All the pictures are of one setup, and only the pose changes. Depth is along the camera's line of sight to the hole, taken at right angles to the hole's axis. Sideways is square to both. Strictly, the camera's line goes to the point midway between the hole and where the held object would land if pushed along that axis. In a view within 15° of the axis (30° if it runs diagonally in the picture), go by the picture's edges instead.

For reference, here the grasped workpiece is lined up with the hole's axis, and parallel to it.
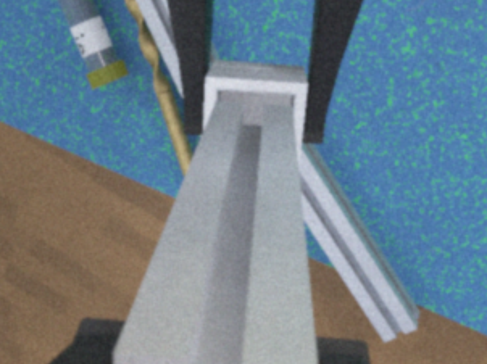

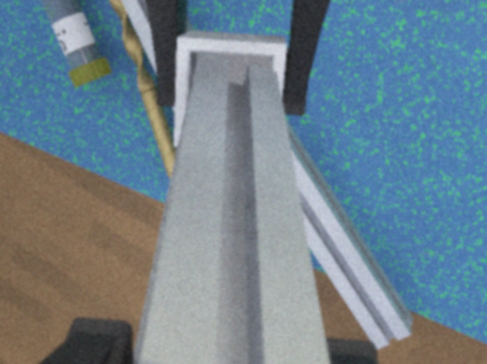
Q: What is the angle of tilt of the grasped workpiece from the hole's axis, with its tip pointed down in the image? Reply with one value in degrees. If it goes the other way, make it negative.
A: -8
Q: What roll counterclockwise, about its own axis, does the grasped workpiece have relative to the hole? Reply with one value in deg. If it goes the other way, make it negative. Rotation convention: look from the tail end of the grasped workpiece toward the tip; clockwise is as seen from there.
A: -12
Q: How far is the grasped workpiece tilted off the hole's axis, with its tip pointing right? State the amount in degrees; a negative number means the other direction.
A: -3
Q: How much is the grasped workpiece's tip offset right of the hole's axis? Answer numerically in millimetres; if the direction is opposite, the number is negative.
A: 0.1
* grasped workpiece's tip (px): (228, 99)
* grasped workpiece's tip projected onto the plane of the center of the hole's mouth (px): (228, 97)
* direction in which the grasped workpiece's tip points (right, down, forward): [0.02, -0.53, 0.85]

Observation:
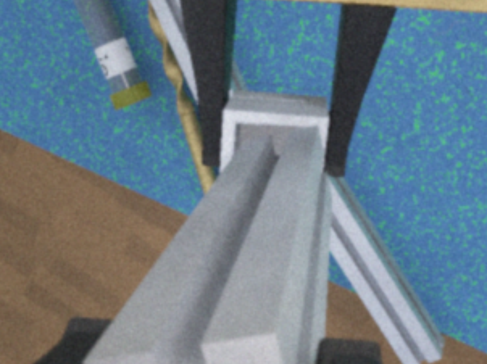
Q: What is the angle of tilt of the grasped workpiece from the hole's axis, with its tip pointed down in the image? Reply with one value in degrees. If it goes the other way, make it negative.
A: 3
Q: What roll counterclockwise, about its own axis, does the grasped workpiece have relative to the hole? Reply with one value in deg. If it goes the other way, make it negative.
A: 17
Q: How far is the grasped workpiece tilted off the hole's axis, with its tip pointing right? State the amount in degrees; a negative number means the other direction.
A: 3
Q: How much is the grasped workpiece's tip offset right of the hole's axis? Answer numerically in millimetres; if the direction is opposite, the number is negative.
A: 4.7
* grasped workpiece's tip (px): (288, 169)
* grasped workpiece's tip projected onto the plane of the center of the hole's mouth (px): (288, 167)
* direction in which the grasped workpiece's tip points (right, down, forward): [0.16, -0.38, 0.91]

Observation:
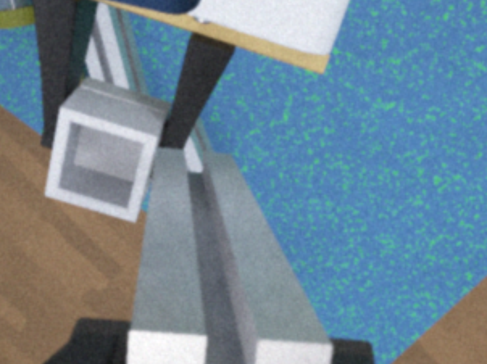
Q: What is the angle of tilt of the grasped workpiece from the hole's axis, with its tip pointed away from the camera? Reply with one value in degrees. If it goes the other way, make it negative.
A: 14
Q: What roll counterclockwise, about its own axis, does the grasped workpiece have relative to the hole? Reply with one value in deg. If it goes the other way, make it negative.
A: 11
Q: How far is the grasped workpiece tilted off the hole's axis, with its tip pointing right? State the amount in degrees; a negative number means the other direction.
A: -2
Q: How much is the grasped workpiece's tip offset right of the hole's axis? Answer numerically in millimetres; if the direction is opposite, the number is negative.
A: 25.5
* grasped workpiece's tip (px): (190, 187)
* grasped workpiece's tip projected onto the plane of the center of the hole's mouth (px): (195, 171)
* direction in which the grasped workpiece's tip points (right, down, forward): [-0.06, -0.34, 0.94]

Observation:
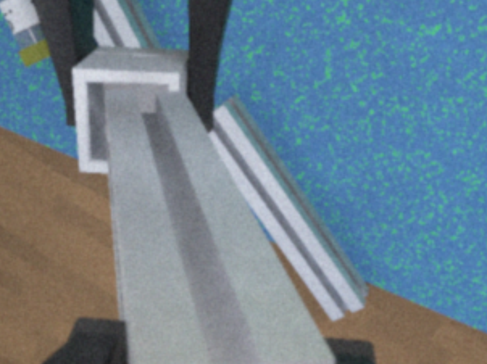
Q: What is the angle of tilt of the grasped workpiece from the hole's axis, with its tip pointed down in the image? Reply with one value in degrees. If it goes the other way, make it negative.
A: 1
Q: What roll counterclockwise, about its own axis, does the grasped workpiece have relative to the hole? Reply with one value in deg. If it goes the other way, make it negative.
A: -1
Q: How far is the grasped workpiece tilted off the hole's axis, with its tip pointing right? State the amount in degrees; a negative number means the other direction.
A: -14
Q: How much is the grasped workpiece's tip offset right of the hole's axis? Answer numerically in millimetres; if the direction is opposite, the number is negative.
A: 5.4
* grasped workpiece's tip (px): (145, 129)
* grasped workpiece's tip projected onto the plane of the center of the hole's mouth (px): (147, 125)
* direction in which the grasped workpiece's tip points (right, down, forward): [-0.16, -0.46, 0.87]
